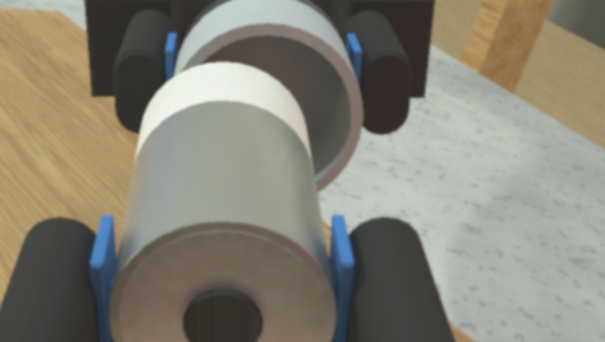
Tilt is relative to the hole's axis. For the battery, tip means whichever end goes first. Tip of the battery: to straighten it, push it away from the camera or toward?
Away
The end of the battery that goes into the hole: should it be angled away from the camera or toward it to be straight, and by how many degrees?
Away from the camera, 3°
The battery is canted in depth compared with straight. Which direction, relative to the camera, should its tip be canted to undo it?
Away from the camera
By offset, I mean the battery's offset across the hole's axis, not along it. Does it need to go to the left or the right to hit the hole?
right
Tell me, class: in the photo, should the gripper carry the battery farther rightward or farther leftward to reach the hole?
It should carry it farther rightward.
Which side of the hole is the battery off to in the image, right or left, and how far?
Left, 9 mm
